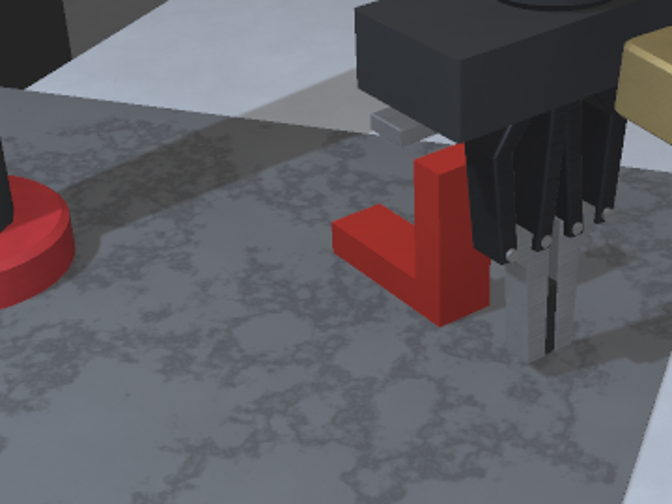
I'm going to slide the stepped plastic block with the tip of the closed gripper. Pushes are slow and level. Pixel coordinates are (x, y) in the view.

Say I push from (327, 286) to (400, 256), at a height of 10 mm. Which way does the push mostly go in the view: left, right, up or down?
right

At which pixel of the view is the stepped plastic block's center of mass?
(426, 244)

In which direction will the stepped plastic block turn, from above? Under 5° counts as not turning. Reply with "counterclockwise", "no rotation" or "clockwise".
clockwise
